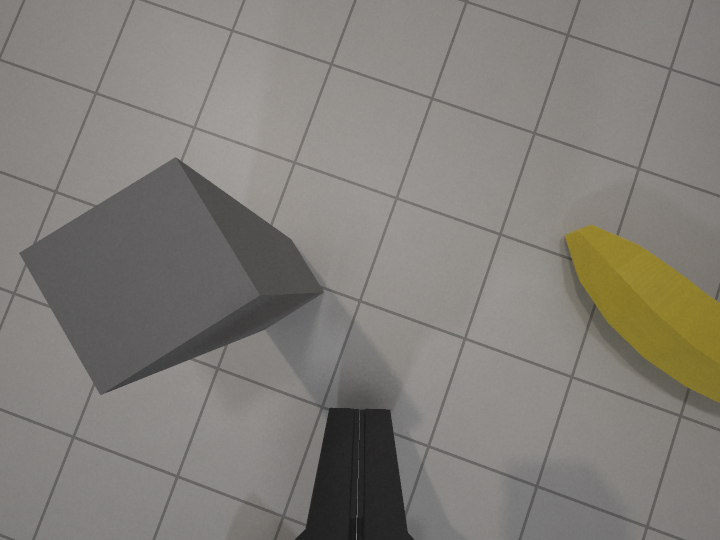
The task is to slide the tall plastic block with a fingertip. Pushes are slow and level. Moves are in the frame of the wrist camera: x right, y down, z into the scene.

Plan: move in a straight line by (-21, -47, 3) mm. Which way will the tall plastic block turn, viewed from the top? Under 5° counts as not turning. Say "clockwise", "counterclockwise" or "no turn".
counterclockwise
